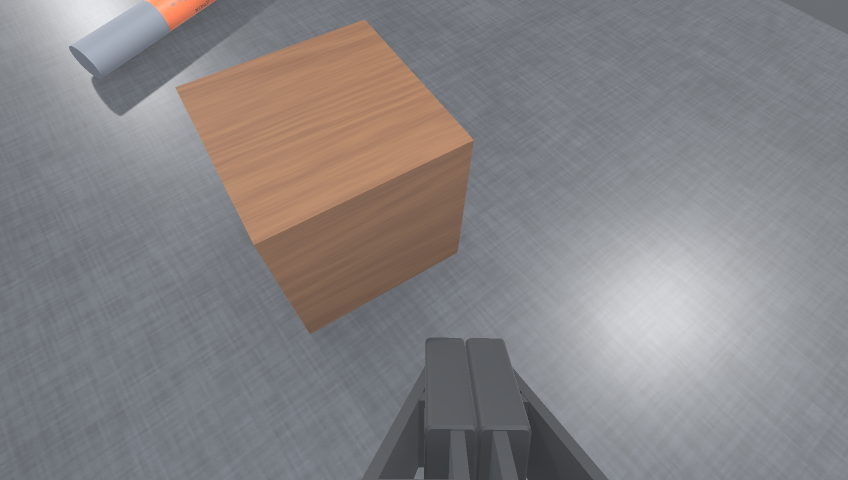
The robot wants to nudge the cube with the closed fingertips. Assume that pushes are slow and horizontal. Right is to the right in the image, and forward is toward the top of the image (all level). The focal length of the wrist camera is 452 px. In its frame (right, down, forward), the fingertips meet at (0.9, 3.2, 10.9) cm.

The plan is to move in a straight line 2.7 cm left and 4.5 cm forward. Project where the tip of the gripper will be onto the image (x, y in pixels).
(365, 214)

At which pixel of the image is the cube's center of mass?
(336, 181)

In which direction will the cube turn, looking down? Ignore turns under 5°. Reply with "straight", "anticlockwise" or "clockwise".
straight

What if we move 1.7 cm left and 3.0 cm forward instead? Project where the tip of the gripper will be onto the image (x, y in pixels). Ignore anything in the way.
(397, 262)

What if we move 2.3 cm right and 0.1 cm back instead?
(557, 375)

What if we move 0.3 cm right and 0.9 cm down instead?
(470, 380)

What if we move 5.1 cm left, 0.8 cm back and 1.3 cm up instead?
(221, 393)
